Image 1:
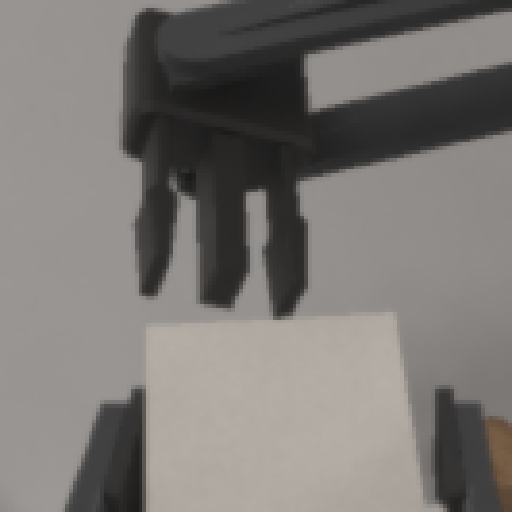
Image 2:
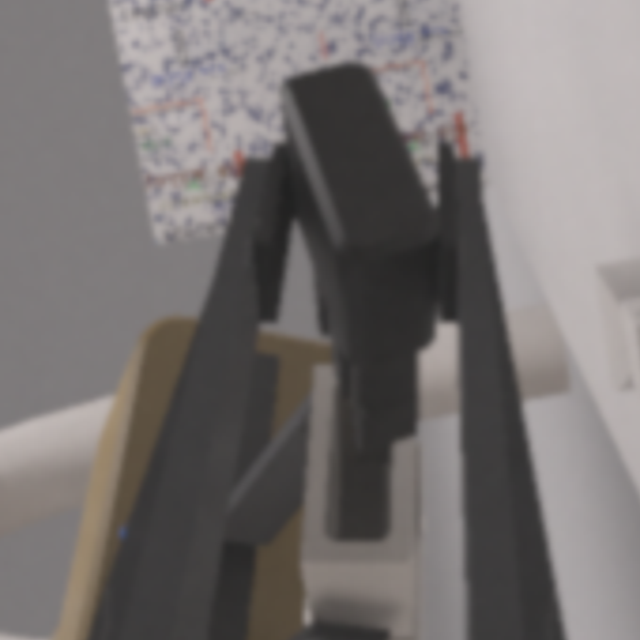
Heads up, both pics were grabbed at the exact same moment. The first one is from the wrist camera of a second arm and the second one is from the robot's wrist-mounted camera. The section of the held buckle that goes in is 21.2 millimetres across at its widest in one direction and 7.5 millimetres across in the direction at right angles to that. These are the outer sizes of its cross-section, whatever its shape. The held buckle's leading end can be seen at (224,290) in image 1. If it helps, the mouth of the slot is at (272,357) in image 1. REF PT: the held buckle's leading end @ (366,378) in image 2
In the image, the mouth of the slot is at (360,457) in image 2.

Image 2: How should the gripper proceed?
Turn the held buckle 20° clockwise, as seen from its back end. Shift the held buckle 2 mm left and 5 mm toward the camera. Then push it straight in.
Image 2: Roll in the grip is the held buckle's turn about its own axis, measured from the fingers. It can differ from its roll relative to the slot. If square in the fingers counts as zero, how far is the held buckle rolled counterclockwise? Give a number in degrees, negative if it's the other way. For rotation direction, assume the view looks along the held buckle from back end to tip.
20
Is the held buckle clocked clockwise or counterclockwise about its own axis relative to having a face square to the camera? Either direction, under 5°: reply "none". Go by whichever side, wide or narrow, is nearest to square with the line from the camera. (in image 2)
counterclockwise
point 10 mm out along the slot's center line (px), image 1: (267,291)
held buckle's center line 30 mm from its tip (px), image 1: (218,126)
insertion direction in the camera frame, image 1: [0.10, 0.77, -0.63]
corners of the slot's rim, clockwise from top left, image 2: (332,381), (394,381), (390,541), (322,541)
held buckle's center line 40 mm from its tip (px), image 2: (357,186)
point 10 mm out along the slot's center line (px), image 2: (357,421)
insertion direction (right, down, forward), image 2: [0.01, 0.70, 0.72]
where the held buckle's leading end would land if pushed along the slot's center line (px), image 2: (369,421)
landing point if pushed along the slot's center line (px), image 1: (228,365)
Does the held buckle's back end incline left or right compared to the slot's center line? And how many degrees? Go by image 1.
0°
